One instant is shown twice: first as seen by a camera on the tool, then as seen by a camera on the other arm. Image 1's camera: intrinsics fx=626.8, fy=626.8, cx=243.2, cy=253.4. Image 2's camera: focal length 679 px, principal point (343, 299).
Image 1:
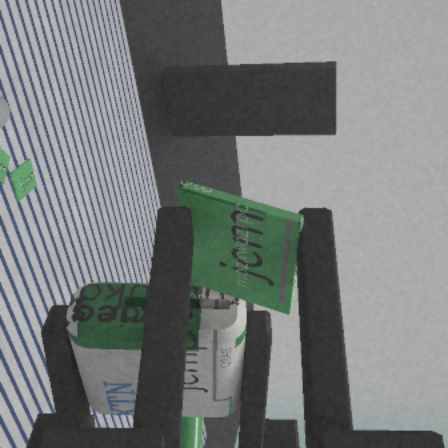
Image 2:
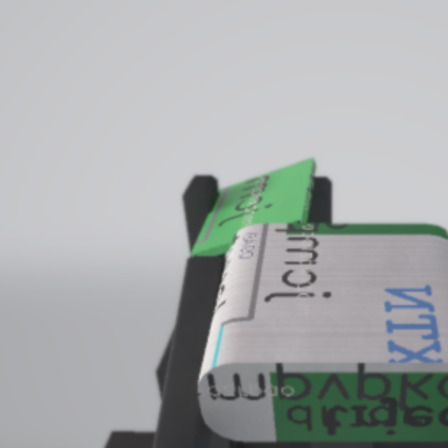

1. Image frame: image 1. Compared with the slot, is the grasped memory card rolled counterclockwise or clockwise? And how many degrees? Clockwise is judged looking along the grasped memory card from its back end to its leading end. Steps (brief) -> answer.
Across its leading end, its midline runs from (190, 279) to (290, 311)
Matched to the slot, that would run from (185, 294) to (293, 295)
So it's rolled about 20° clockwise
Final answer: Clockwise, 20°
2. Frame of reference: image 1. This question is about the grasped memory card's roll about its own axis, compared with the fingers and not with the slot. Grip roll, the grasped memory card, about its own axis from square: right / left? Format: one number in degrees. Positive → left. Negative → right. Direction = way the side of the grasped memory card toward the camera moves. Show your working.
Across its leading end, its midline runs from (190, 279) to (290, 311)
Square in the fingers, that would run from (185, 294) to (293, 295)
So it's rolled about 20° left
Final answer: 20
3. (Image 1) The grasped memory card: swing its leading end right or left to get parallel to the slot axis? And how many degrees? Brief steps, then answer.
Leading end at (239, 295)
30 mm back along its center line: (239, 207)
If it were straight, that would be at (245, 196)
The difference has a component of 6.4 px left
At about 5.37 px/mm, that's 6.4 / 5.37 = 1.2 mm
Its back end leans asin(1.2 / 30) = 2° that way, so its leading end points right
Final answer: Left, 2°
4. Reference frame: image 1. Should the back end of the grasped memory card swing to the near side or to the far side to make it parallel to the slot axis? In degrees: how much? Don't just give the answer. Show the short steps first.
If it were straight, the grasped memory card would be seen about 38° from end-on
It's seen about 32° from end-on
Its back end leans 38 - 32 = 6° to the near side, so its leading end points to the far side
Final answer: Far side, 6°
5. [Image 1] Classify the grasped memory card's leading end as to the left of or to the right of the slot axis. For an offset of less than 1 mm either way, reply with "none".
Right
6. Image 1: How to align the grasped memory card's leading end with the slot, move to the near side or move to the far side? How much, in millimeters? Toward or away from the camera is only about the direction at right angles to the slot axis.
Far side, 3.0 mm
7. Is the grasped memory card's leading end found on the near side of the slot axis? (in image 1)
Yes
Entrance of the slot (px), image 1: (176, 302)
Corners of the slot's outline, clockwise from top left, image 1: (123, 296), (229, 299), (229, 309), (121, 306)
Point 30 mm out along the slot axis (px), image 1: (170, 210)
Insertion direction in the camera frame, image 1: [-0.04, 0.67, 0.74]
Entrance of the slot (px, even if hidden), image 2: (319, 250)
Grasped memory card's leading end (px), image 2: (247, 241)
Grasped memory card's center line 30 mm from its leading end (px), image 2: (266, 180)
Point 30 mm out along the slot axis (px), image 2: (323, 173)
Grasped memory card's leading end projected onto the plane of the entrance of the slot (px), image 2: (243, 260)
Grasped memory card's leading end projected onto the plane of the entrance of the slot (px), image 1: (238, 312)
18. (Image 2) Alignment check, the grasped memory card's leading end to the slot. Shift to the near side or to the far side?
Near side
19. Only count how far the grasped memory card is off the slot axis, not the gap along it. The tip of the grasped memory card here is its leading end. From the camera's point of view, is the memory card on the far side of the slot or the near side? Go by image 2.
The far side
